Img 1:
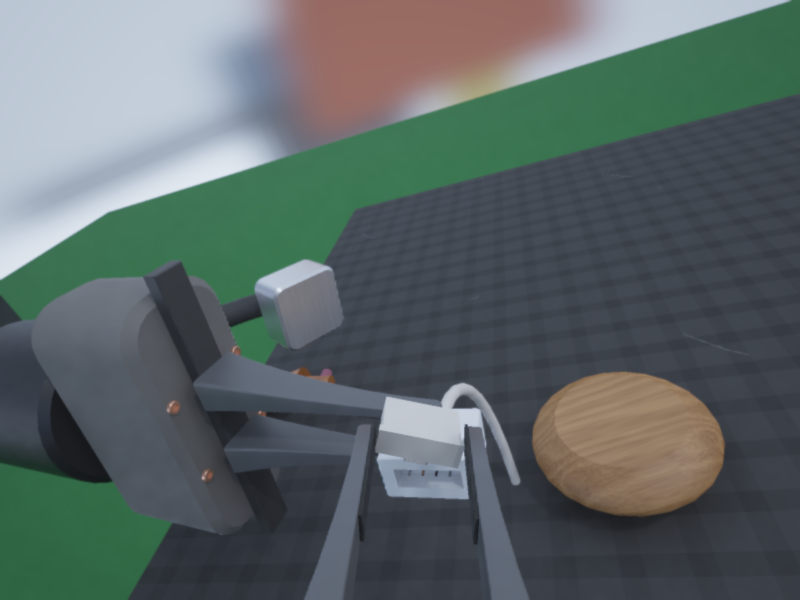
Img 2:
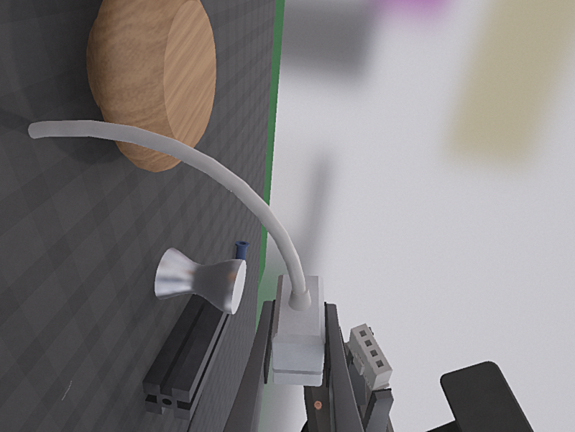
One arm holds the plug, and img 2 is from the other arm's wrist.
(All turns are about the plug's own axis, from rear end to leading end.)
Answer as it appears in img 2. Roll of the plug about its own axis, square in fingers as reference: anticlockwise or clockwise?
anticlockwise

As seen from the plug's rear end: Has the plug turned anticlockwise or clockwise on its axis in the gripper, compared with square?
clockwise

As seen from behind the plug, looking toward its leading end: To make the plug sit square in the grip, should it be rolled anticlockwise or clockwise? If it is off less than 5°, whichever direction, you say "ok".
anticlockwise
